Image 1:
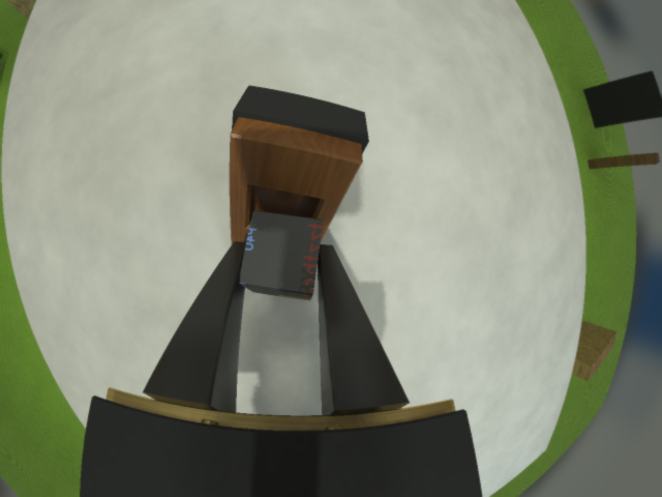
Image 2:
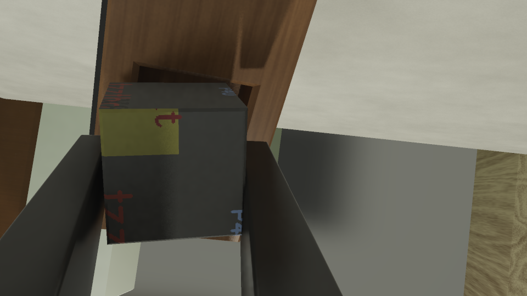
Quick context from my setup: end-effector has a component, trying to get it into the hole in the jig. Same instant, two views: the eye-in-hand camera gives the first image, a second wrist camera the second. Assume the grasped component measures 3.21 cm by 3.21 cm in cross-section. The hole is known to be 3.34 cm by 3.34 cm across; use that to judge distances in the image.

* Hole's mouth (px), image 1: (280,215)
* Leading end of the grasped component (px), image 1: (289,226)
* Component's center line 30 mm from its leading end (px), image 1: (279,285)
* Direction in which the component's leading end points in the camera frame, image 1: [0.12, -0.95, 0.28]
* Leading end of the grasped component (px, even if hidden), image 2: (170,136)
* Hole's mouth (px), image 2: (187,128)
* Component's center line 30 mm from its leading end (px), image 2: (175,171)
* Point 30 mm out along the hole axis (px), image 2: (189,186)
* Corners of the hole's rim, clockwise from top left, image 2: (139,68), (253,89), (228,178), (125,164)
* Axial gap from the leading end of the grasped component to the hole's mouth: 6.3 mm
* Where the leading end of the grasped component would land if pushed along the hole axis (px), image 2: (170,125)
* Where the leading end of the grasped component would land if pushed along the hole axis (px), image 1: (290,216)

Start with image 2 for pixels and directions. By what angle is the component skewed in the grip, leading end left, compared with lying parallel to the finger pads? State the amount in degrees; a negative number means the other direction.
7

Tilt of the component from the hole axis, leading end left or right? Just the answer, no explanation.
Left

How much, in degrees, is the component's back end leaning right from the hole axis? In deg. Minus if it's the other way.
4

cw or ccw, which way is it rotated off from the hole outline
ccw

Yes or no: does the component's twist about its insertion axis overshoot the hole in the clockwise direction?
No

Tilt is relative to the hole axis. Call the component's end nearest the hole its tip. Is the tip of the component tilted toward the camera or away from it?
away

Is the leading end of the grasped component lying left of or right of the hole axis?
Left

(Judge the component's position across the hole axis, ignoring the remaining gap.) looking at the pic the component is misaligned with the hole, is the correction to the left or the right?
to the right
